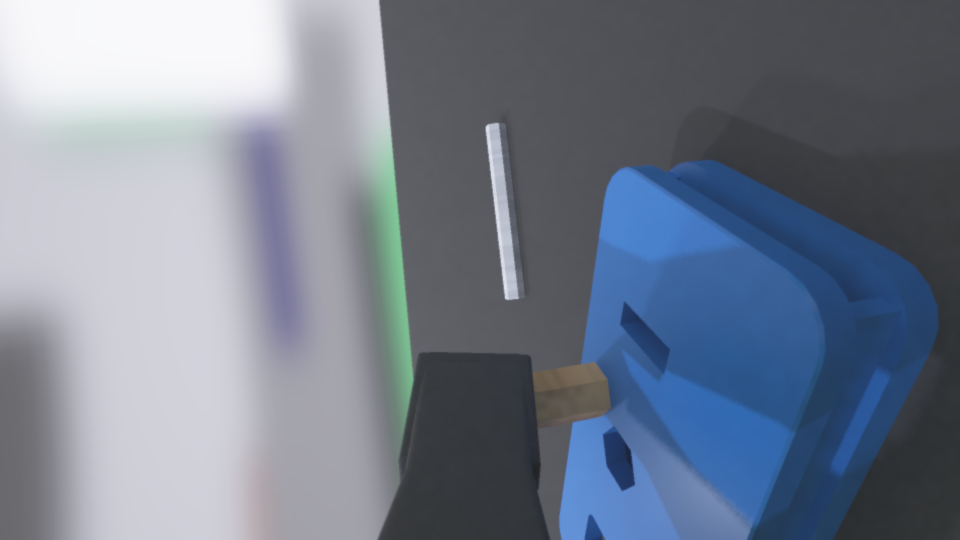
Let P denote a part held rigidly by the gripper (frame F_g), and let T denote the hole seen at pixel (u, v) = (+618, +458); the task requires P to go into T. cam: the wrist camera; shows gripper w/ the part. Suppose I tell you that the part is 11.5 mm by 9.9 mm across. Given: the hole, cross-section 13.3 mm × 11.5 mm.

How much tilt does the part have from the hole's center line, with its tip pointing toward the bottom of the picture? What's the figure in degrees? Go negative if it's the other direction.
1
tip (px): (598, 389)
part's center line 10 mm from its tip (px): (553, 397)
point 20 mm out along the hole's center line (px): (523, 480)
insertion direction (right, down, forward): [0.96, -0.12, 0.26]
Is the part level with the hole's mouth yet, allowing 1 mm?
yes
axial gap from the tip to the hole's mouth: 0 mm
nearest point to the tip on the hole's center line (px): (617, 458)
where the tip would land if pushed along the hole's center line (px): (599, 389)
